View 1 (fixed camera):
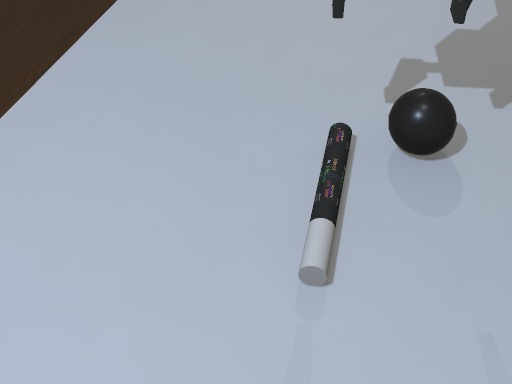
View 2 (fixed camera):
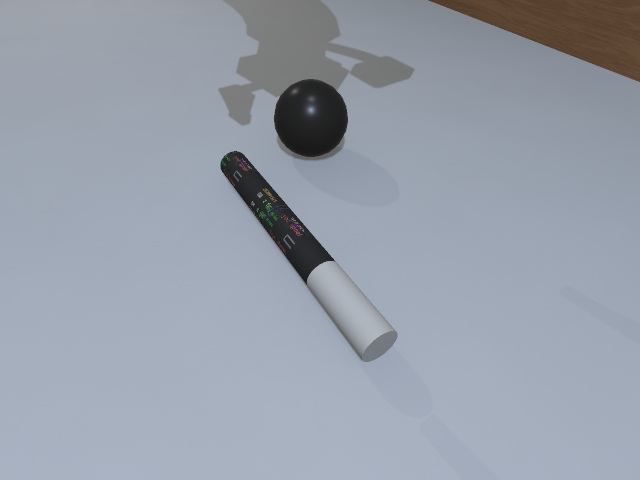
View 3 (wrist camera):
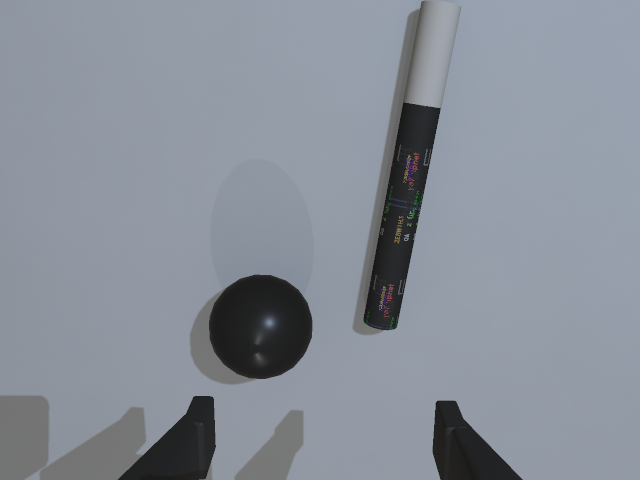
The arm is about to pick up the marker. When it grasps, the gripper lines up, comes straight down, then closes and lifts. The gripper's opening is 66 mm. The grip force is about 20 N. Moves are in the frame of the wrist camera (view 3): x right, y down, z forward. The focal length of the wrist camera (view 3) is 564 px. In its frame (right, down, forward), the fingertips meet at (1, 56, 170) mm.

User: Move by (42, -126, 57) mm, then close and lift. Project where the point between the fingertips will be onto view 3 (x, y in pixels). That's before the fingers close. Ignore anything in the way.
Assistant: (427, 66)

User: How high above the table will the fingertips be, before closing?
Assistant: 15 mm

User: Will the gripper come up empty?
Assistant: Yes

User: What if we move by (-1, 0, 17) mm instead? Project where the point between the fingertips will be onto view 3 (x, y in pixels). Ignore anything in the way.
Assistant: (320, 407)
